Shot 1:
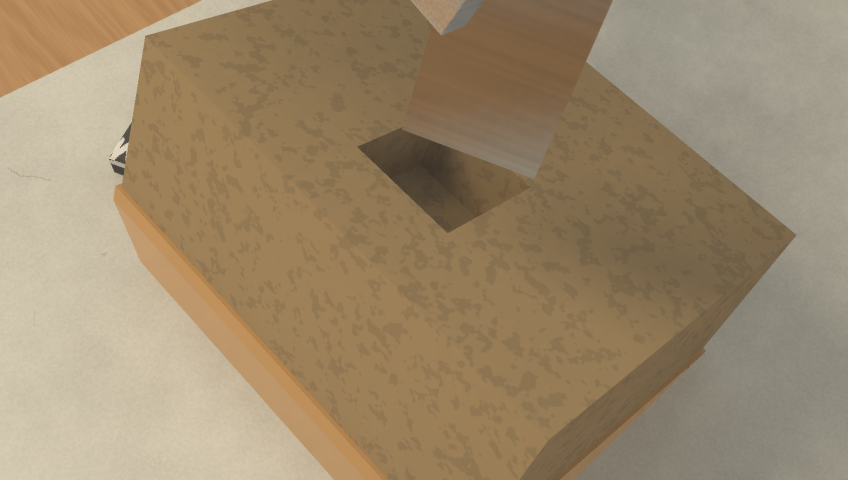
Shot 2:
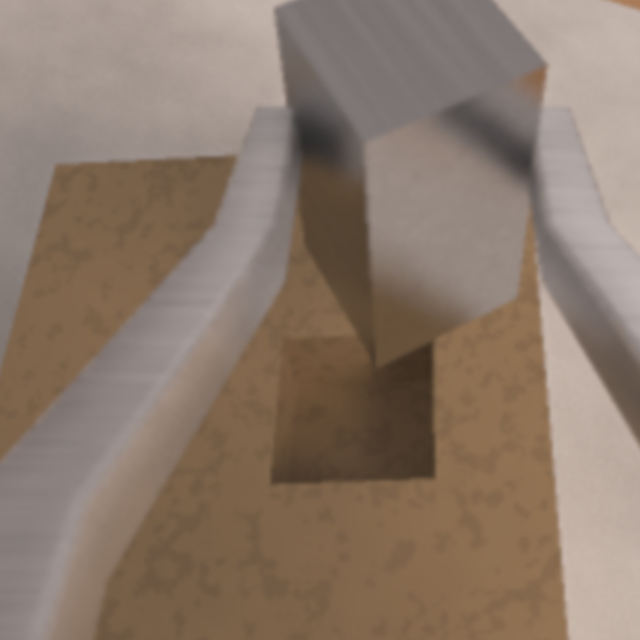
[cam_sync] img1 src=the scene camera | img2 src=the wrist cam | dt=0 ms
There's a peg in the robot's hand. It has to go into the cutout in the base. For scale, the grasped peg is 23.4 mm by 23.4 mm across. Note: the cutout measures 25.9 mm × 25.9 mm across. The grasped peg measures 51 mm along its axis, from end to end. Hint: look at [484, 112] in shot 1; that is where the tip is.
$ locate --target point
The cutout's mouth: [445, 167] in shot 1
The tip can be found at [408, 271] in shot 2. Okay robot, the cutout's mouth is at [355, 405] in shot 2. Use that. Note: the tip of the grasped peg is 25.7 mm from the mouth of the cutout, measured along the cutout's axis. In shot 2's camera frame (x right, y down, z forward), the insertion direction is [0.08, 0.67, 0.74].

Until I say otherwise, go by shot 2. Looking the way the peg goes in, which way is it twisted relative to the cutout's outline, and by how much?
Counterclockwise, 29°
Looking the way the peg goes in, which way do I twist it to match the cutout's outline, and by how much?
Clockwise, 29°
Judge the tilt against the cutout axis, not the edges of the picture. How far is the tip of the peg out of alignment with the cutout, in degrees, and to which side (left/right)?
4 degrees, left
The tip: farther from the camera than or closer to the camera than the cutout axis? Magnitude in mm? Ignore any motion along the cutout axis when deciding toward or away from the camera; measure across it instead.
6 mm farther
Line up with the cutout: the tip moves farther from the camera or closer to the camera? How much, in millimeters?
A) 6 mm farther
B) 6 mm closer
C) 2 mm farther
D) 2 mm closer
B
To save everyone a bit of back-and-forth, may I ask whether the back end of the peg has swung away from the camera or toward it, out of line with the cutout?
Toward
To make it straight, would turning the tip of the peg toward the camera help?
Yes
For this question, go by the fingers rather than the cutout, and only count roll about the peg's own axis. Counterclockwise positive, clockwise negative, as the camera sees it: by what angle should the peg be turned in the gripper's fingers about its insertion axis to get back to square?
-29°
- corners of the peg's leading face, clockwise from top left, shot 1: [438, 51], [559, 97], [534, 179], [401, 129]
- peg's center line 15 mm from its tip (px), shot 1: [509, 44]
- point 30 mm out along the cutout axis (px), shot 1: [499, 49]
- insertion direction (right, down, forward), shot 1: [-0.31, 0.66, 0.68]
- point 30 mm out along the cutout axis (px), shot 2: [329, 306]
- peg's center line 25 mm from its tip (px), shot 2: [408, 171]
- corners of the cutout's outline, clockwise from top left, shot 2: [282, 338], [433, 332], [435, 479], [269, 484]
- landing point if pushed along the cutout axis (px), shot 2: [422, 357]
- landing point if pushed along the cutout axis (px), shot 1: [437, 213]
